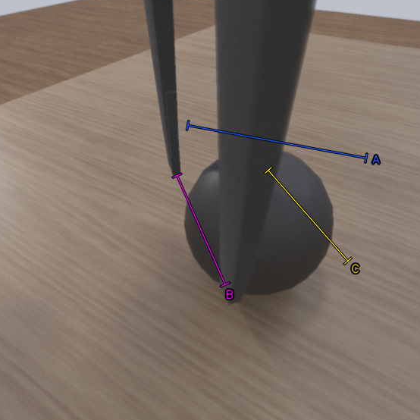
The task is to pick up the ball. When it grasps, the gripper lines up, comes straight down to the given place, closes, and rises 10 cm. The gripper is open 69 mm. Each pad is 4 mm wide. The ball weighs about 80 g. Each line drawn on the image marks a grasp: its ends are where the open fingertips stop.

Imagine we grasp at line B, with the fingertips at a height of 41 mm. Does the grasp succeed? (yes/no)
no
